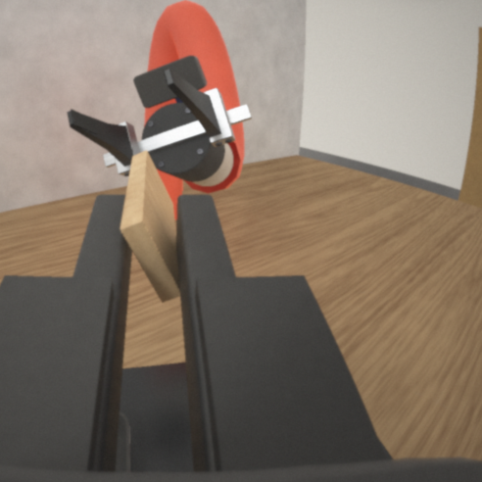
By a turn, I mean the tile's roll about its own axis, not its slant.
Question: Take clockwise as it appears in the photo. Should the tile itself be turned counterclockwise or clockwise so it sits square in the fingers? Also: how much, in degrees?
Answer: clockwise, 25°
